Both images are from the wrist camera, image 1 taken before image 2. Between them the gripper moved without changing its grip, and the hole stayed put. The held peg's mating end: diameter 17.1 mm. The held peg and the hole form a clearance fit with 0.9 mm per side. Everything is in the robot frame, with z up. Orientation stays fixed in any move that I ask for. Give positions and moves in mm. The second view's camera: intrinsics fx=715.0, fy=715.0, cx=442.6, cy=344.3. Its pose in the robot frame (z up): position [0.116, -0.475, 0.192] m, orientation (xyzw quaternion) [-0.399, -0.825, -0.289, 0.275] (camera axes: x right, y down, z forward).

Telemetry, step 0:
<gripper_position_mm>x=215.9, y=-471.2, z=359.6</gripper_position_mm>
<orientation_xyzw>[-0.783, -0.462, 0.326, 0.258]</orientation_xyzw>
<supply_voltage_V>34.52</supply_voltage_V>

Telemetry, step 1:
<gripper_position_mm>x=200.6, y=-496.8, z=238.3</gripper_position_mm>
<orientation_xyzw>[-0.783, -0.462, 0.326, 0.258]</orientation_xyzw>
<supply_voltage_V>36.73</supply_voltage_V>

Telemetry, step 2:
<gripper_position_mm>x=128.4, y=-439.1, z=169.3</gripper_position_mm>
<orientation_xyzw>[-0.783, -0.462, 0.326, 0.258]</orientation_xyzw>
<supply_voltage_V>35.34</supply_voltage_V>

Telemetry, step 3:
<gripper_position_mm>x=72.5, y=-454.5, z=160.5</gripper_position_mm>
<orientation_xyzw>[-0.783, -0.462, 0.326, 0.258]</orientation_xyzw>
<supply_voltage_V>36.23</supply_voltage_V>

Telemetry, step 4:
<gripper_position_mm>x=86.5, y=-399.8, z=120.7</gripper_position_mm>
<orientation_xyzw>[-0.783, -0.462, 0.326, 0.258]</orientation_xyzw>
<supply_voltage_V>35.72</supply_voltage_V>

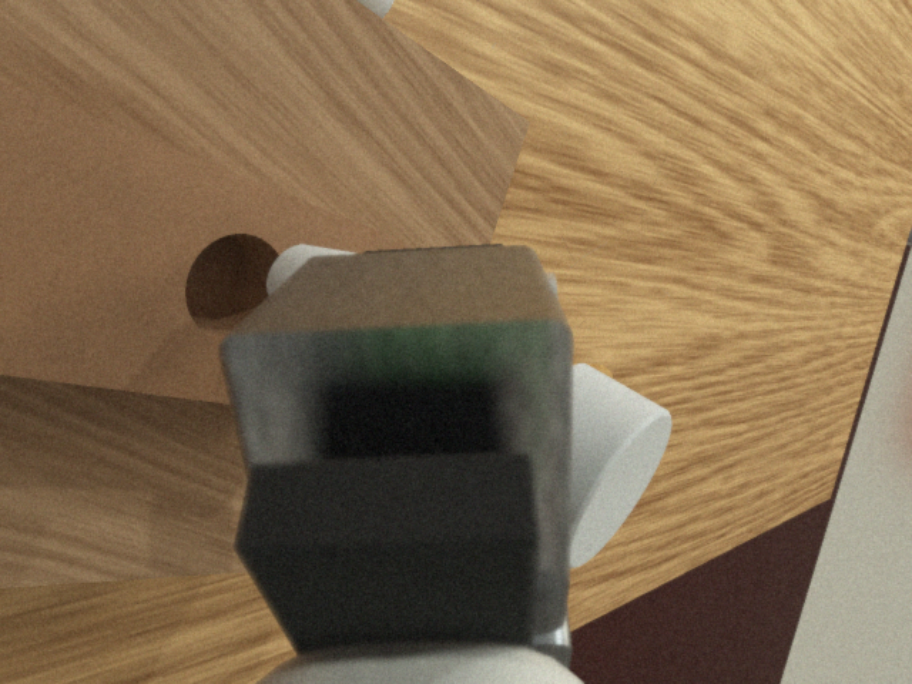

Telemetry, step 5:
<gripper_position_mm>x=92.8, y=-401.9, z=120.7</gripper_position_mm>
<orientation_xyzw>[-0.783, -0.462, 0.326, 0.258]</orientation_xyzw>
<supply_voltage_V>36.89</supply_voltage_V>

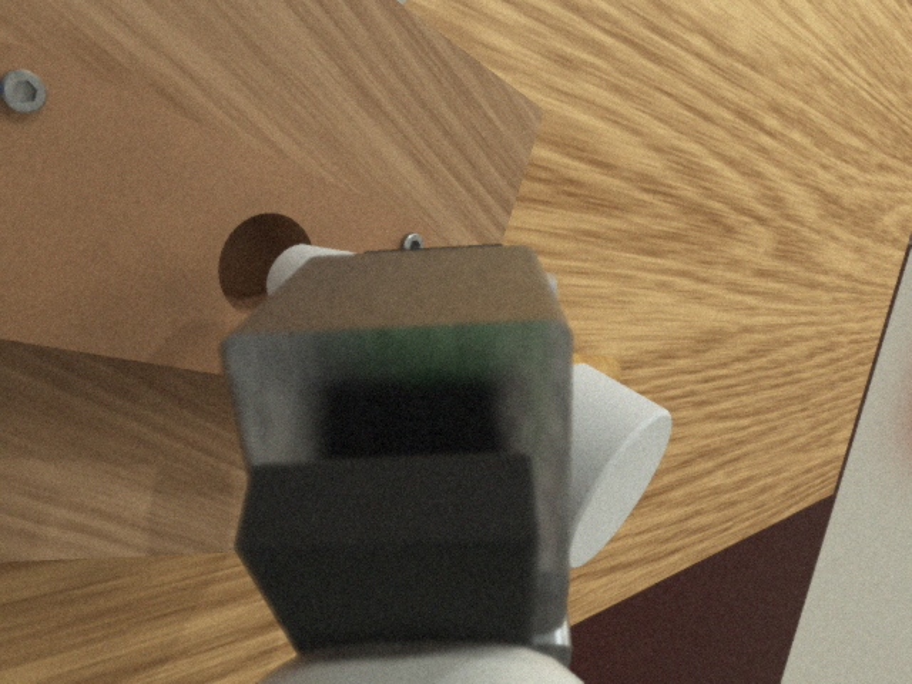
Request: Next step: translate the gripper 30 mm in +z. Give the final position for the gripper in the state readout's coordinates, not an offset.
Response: x=92.8, y=-401.9, z=150.7
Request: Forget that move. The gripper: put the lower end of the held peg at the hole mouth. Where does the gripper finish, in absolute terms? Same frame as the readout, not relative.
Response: x=92.5, y=-400.8, z=110.8
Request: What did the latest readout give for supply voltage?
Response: 36.89 V
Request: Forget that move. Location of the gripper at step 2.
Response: x=128.4, y=-439.1, z=169.3
